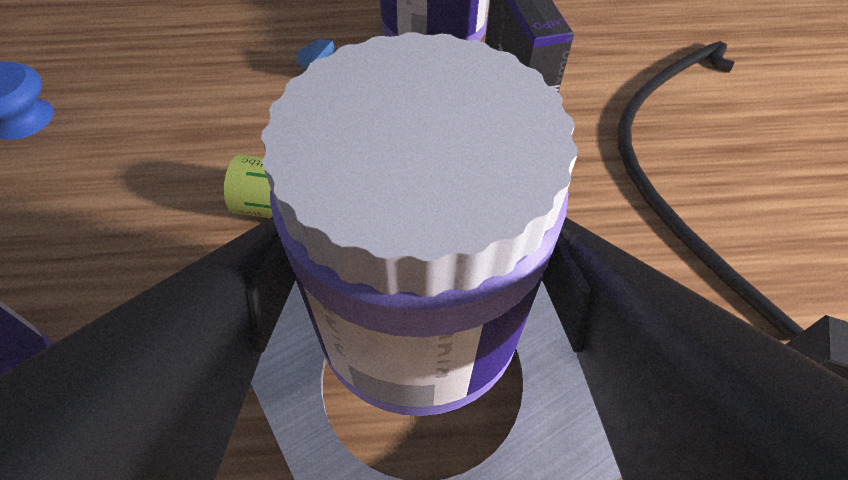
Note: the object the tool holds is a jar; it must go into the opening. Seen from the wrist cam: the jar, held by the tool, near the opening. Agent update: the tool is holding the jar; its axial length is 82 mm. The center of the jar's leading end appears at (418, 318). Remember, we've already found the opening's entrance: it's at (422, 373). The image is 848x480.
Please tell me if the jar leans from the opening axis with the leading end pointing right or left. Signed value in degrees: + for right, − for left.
0

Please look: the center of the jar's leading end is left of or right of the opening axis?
left

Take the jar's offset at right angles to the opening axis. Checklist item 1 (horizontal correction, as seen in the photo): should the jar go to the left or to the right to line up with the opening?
Right

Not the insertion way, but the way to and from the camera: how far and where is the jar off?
8.9 mm too far from the camera

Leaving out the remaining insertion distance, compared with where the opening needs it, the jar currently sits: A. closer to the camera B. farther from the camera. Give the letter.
B

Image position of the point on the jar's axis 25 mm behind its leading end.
(418, 278)

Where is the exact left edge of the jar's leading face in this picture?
(326, 317)

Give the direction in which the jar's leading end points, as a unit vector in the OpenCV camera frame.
[0.00, 0.55, 0.83]

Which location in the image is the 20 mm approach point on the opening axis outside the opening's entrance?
(422, 350)

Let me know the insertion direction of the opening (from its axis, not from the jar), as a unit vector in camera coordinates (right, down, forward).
[0.00, 0.56, 0.83]

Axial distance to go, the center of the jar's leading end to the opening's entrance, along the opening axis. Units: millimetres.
24.3 mm

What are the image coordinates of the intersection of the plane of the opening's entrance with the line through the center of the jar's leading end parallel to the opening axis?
(418, 349)
